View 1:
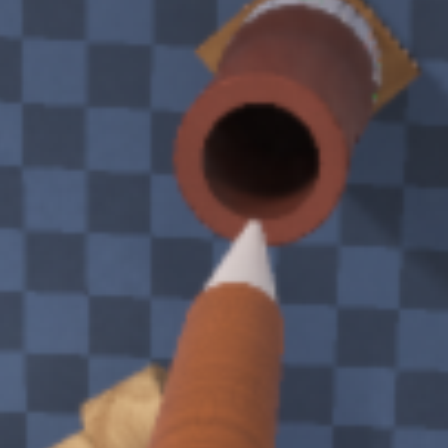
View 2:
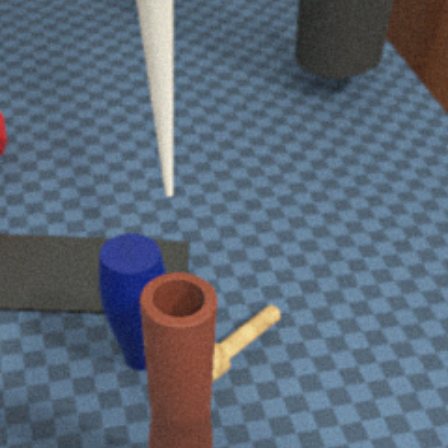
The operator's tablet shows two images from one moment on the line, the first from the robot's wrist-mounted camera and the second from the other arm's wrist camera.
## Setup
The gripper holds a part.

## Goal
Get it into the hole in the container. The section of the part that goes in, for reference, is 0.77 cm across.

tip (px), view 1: (254, 228)
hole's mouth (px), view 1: (261, 161)
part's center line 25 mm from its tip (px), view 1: (245, 274)
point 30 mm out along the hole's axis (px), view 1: (239, 207)
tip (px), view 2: (168, 194)
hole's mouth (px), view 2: (178, 298)
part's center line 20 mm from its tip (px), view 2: (162, 99)
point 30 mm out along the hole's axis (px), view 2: (177, 192)
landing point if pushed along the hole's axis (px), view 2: (171, 292)
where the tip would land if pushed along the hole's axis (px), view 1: (272, 182)
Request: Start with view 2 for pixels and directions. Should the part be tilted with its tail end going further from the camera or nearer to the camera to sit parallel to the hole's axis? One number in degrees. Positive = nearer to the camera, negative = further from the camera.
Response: -2
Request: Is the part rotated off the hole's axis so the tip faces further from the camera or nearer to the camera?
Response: further
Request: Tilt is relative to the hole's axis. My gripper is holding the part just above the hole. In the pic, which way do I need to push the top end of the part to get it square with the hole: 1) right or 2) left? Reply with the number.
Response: 1
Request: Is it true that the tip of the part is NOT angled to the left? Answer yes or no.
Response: yes
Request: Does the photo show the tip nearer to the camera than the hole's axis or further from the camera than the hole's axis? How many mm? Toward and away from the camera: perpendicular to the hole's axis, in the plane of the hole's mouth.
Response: 2 mm further
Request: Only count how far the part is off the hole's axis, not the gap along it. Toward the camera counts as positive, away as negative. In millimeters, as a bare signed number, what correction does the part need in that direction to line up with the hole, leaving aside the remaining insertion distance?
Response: 2
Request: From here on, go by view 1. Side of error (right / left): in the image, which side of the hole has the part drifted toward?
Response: Right
